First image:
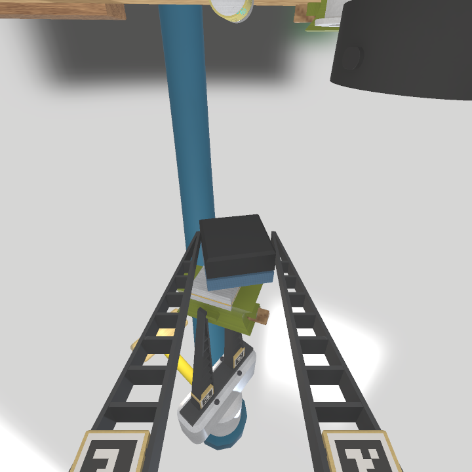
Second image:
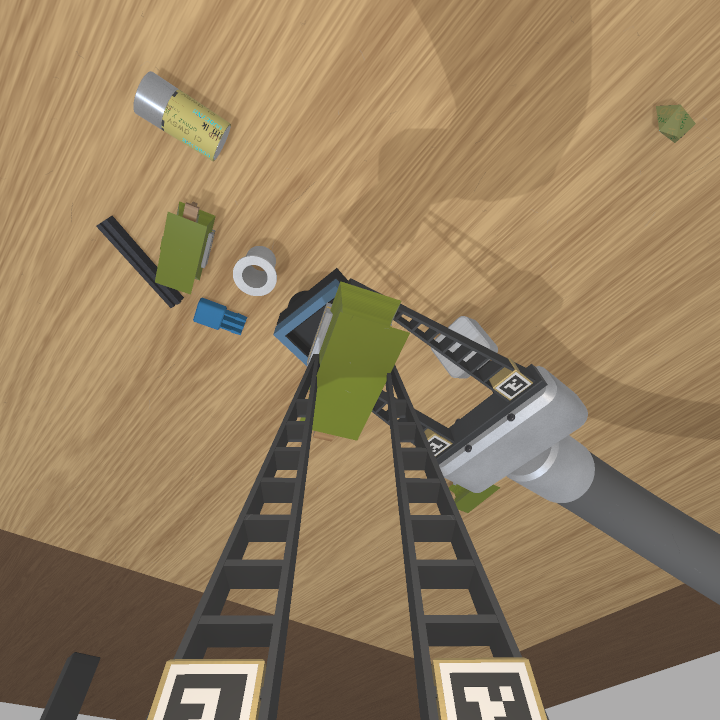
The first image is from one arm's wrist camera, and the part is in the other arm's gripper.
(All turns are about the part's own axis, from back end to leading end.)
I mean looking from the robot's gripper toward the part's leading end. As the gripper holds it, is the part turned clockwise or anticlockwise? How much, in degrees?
19 deg clockwise
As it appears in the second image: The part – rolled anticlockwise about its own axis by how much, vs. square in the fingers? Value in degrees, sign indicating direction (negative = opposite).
-19
